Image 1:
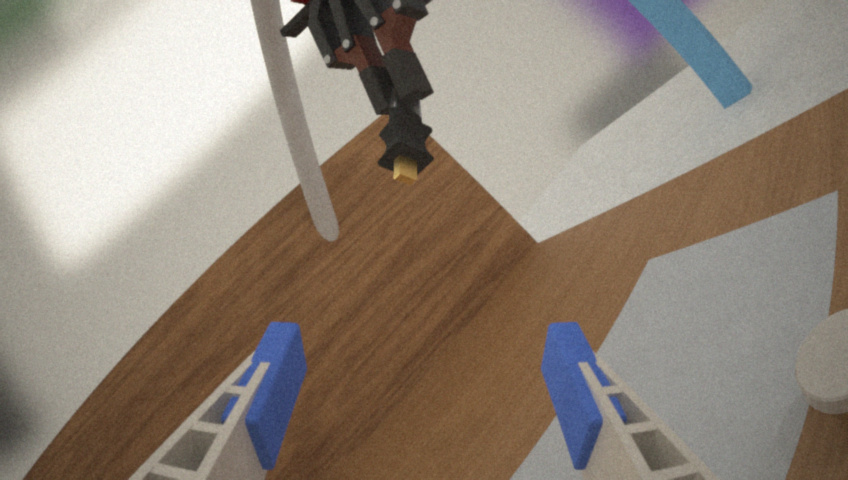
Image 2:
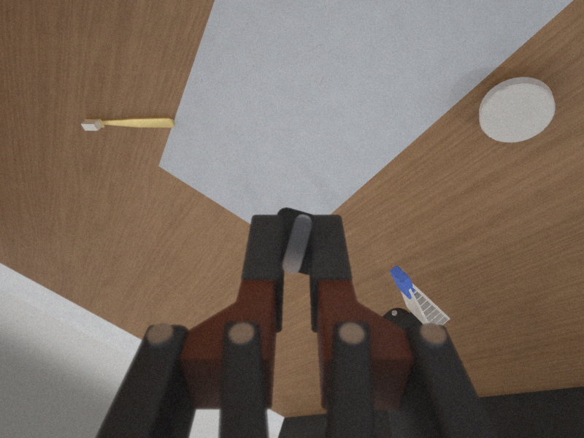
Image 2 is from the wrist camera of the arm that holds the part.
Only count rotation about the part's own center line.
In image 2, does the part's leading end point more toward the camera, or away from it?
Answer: Away
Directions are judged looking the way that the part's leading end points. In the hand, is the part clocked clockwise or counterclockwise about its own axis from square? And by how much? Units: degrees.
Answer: 16° clockwise
